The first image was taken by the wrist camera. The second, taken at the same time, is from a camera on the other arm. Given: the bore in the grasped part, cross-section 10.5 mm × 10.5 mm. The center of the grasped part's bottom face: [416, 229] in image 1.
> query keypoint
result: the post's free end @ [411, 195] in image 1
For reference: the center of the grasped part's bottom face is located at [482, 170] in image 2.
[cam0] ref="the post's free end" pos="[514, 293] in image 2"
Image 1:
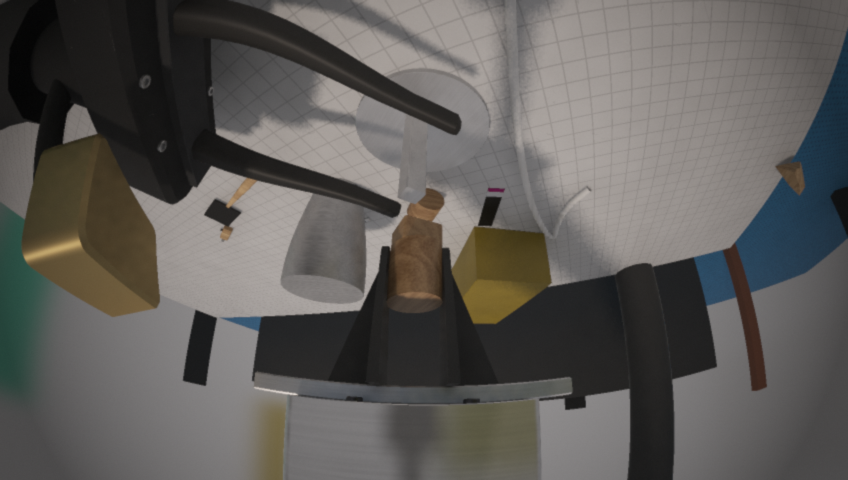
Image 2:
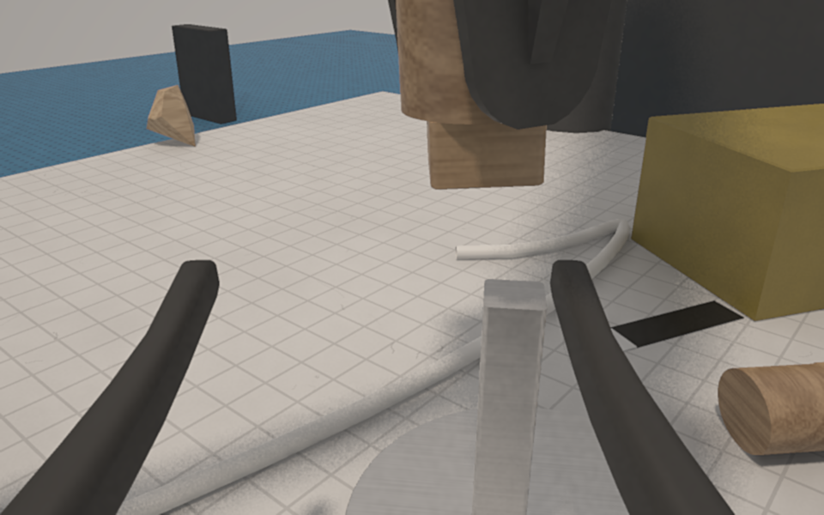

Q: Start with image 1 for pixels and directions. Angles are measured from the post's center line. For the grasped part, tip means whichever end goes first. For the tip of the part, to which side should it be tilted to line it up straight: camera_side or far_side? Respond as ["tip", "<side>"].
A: ["tip", "camera_side"]
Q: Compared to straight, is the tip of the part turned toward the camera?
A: No
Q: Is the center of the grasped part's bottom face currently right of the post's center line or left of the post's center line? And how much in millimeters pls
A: Right, 3 mm
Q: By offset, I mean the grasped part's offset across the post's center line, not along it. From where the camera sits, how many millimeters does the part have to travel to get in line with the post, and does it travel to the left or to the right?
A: 3 mm, to the left
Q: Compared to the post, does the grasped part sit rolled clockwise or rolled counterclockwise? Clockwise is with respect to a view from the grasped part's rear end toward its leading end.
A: Counterclockwise
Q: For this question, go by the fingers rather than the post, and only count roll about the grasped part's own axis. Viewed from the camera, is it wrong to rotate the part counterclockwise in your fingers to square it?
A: No
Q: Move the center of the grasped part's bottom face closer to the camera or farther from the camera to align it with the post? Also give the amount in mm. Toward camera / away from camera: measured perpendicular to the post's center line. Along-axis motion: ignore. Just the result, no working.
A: Farther, 5 mm
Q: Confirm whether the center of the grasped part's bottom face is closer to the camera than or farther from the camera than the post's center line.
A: Closer
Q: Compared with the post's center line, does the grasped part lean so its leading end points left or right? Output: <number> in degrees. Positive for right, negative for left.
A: 0
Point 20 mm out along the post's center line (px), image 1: [409, 234]
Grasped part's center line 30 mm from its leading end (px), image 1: [414, 300]
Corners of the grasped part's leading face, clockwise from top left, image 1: [405, 213], [443, 224], [426, 242], [391, 234]
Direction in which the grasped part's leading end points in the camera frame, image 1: [0.02, -0.86, 0.51]
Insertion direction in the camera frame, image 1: [0.03, -0.88, 0.47]
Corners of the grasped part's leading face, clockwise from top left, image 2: [427, 156], [527, 152], [545, 186], [430, 190]
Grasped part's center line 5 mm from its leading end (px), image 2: [482, 137]
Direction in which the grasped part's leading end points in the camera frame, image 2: [0.04, 0.90, 0.43]
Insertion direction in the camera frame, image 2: [0.00, 0.91, 0.42]
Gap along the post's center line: 20 mm
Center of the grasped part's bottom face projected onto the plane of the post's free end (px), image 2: [476, 291]
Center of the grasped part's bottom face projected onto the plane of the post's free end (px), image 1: [418, 188]
